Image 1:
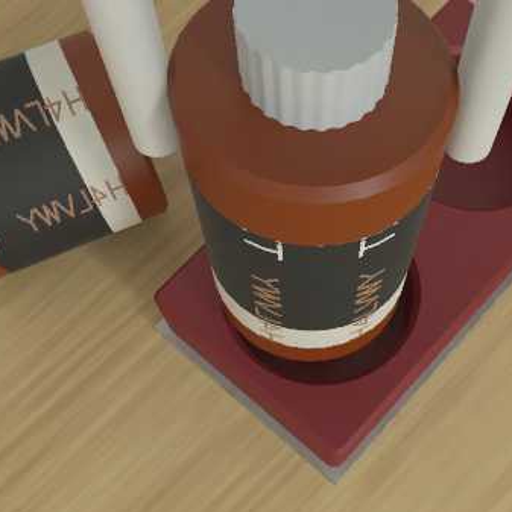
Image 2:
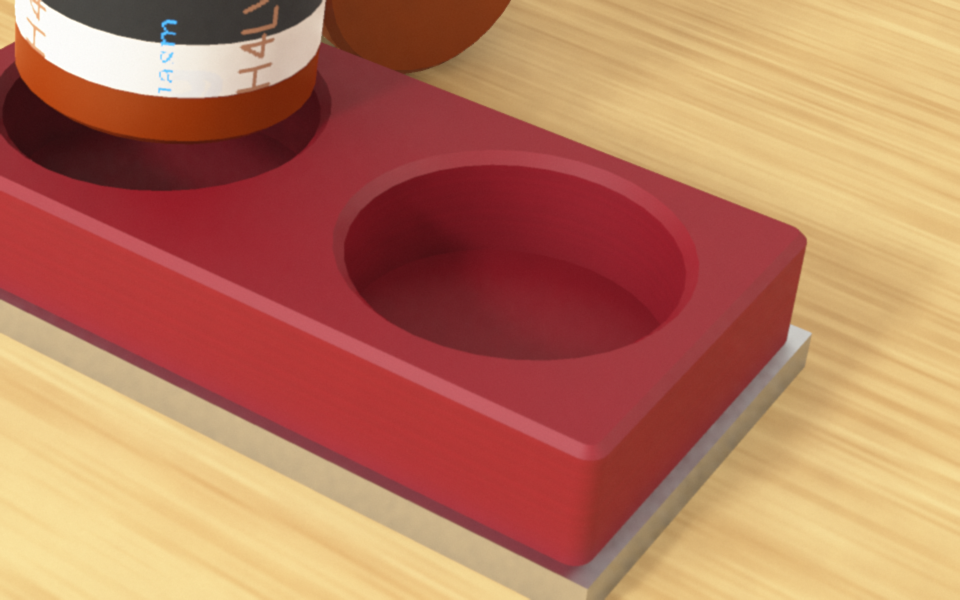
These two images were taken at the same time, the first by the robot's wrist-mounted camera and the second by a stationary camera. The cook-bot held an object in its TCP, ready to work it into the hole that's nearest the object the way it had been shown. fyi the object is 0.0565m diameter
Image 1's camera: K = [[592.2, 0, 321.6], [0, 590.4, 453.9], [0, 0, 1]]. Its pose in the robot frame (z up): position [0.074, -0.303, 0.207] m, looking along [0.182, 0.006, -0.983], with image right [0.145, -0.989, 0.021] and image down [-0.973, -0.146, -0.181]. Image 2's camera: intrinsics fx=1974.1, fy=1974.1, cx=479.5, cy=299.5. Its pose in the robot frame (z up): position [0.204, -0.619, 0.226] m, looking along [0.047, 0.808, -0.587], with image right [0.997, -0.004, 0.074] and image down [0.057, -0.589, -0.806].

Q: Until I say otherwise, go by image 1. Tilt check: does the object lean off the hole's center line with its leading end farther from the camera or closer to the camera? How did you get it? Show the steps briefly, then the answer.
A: If it were straight, the object would be seen about 27° from end-on
It's seen about 31° from end-on
Its tail end leans 31 - 27 = 4° farther from the camera, so its leading end points closer to the camera
Answer: closer
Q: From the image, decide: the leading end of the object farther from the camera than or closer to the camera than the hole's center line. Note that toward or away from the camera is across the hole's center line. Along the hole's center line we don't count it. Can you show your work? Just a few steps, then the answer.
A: Image 1: leading end at (309, 279), hole at (320, 288)
Image 2: leading end at (166, 69), hole at (163, 98)
Let g be the gap along the axis, d the offset away from image 1's camera, and s the offset to the right in image 1
s ≈ -3.6 mm
In image 1 it looks 2.5 mm out along the axis: 0.44 g + 0.9 d + 0.02 s = 2.5
In image 2 it looks 5.5 mm out along the axis: 0.86 g - 0.51 s = 5.5
Solving: g = 4.3 mm, d = 0.8 mm
Answer: farther
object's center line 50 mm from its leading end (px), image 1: (312, 161)
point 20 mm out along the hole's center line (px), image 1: (322, 256)
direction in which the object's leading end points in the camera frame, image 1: [-0.03, 0.26, 0.97]
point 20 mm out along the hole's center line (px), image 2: (160, 4)
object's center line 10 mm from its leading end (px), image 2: (170, 23)
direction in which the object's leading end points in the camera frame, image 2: [-0.15, 0.80, 0.58]
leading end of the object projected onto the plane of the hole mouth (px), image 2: (167, 89)
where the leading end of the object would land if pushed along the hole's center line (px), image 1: (309, 286)
